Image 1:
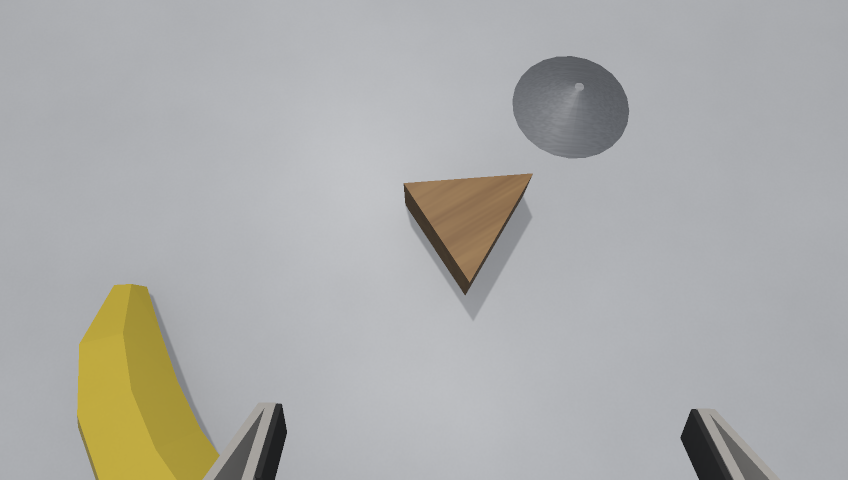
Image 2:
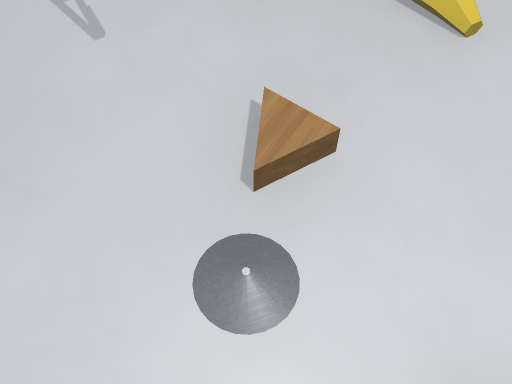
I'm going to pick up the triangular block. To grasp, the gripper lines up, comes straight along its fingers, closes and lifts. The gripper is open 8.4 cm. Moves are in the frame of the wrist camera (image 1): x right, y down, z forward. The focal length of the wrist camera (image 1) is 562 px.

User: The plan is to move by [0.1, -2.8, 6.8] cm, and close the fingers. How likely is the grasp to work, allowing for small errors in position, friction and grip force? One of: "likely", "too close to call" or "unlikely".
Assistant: too close to call
